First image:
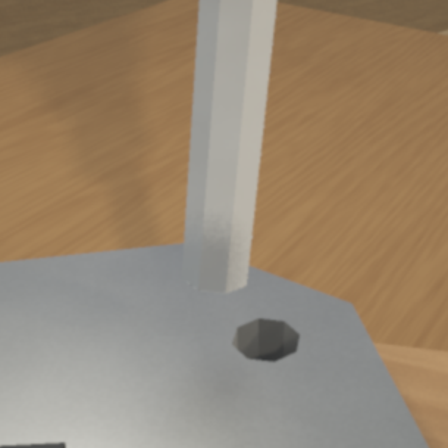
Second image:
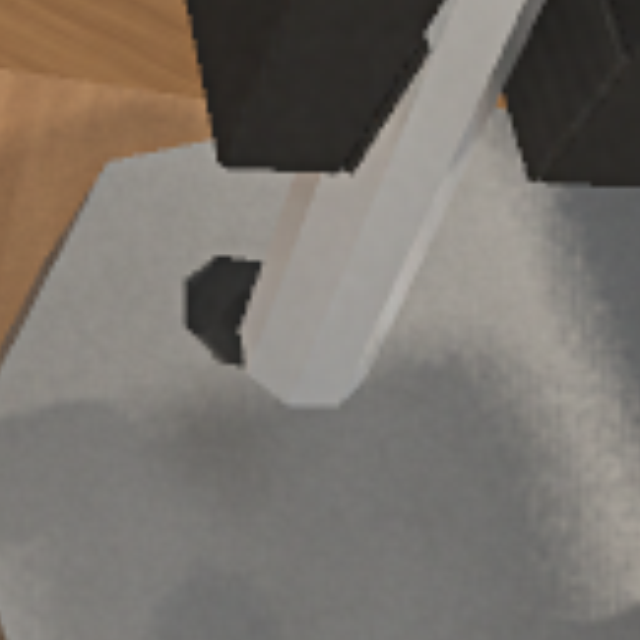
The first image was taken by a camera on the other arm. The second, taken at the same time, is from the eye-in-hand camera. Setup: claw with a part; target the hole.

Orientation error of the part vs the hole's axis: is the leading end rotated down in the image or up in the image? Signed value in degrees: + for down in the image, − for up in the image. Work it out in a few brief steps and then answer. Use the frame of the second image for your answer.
Leading end at (302, 354)
50 mm back along its center line: (415, 78)
If it were straight, that would be at (521, 130)
The difference has a component of 59.4 px up in the image
At about 12.86 px/mm, that's 59.4 / 12.86 = 4.6 mm
Its upper end leans asin(4.6 / 50) = 5° that way, so its leading end points down in the image
Answer: 5

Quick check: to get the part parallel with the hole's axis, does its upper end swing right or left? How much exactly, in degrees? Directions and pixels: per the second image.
Right, 7°

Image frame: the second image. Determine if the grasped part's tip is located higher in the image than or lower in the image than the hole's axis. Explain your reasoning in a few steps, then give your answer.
Leading end at (302, 354), hole at (242, 312)
Gap along the axis ≈ 12.5 mm
Pushed straight in, it lands at (260, 397)
Its miss has a component of 87.7 px down in the image
Scale that way ≈ 10.26 px/mm
Offset = 87.7 / 10.26 = 8.5 mm
Answer: Lower
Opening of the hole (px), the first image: (266, 339)
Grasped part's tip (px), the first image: (215, 279)
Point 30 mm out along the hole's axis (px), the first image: (269, 184)
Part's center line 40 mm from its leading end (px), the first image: (236, 25)
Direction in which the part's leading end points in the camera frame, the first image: [-0.12, 0.89, 0.43]
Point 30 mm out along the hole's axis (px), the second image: (346, 193)
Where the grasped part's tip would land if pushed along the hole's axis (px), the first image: (216, 338)
